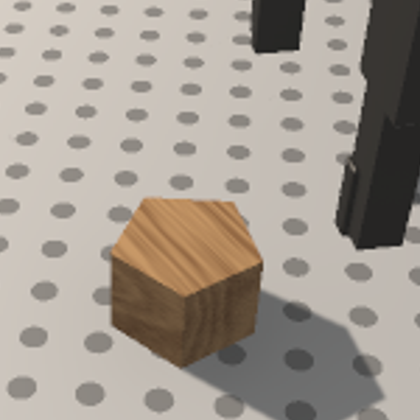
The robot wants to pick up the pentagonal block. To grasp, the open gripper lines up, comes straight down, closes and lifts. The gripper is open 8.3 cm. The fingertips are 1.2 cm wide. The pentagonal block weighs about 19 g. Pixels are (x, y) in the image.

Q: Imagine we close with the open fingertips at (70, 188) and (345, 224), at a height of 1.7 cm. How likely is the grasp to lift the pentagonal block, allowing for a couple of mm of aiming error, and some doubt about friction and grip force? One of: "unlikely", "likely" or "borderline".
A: unlikely
